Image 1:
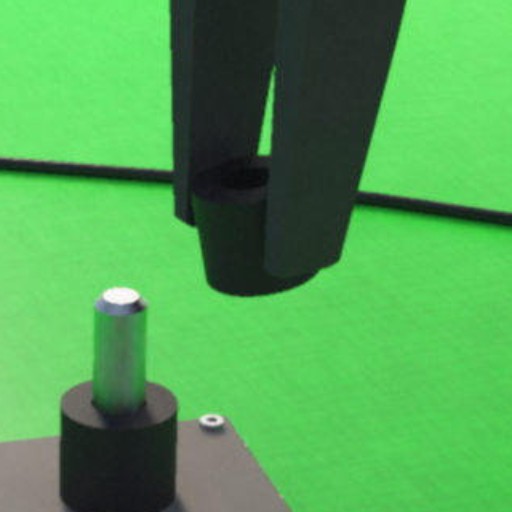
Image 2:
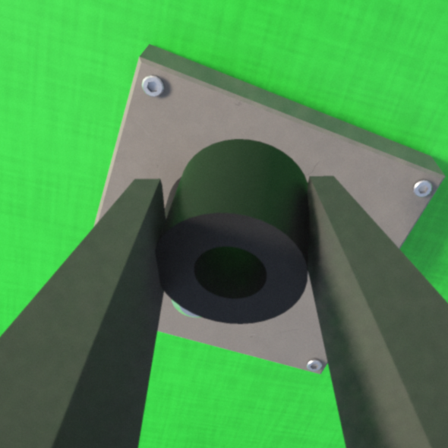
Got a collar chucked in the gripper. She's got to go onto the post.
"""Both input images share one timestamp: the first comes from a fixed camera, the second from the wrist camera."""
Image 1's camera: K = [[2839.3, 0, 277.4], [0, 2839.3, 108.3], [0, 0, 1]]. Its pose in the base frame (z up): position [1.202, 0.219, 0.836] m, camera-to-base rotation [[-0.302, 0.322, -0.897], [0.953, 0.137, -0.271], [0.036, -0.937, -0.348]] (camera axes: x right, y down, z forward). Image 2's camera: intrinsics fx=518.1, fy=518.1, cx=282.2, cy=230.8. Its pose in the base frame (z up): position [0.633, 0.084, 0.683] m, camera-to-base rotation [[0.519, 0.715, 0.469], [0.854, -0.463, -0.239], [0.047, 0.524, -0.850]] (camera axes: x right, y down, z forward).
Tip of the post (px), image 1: (121, 295)
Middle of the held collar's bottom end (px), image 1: (264, 271)
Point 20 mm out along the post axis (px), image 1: (122, 207)
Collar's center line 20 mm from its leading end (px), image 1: (250, 186)
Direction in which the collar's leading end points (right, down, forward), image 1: [0.14, 0.92, 0.36]
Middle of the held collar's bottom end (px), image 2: (245, 194)
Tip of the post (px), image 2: (195, 304)
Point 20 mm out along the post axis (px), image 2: (185, 370)
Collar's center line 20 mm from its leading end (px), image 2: (231, 266)
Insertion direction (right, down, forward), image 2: [-0.05, -0.52, 0.85]
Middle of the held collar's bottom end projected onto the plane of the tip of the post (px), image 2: (245, 189)
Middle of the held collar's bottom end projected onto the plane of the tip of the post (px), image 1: (263, 281)
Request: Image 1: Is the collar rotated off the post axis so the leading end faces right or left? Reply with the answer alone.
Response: Right
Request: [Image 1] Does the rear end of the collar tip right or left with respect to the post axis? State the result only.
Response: Left
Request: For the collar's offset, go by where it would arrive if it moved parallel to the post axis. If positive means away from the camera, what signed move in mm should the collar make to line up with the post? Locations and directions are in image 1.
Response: -9.2 mm
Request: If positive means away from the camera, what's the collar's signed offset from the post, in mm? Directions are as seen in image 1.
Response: +9.2 mm
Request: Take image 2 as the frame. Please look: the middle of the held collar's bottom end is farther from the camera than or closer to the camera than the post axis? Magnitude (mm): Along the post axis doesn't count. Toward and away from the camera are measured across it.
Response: Closer, 30.5 mm
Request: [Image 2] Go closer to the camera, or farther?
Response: Farther.
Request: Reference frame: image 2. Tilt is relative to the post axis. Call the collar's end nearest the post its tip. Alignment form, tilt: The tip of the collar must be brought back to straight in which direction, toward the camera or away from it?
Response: The tip must be brought back 9° away from the camera.
